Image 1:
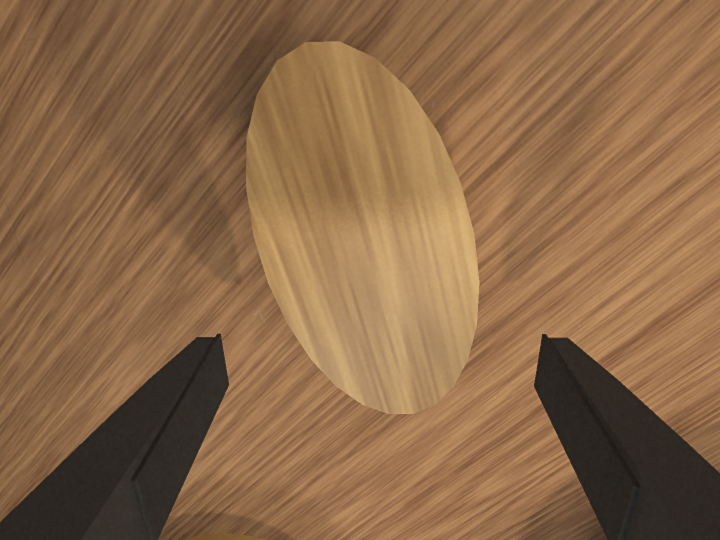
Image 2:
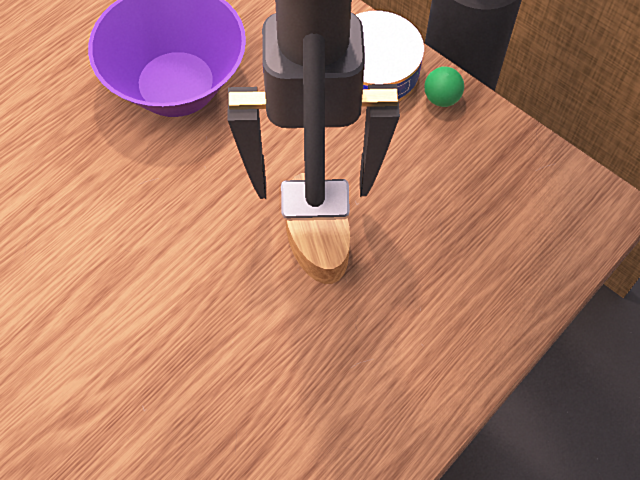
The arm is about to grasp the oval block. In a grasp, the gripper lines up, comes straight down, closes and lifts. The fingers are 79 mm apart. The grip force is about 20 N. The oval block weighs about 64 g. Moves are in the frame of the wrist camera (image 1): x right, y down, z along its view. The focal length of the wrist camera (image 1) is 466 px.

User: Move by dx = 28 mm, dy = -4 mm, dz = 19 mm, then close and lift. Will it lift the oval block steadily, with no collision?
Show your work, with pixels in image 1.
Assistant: Open fingertips: [337, 334] and [609, 334]
Their height above the table: 12 mm
Way in: a finger hits the oval block at [330, 343].
Answer: No.

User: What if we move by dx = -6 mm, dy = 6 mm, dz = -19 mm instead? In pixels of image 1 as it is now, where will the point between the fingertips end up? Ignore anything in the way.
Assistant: [352, 405]

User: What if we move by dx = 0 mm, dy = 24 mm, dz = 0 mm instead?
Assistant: [379, 454]

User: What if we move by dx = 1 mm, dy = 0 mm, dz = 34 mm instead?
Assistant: [379, 339]

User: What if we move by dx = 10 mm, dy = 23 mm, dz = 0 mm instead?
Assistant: [419, 449]

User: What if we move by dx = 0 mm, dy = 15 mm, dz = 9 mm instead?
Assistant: [378, 410]
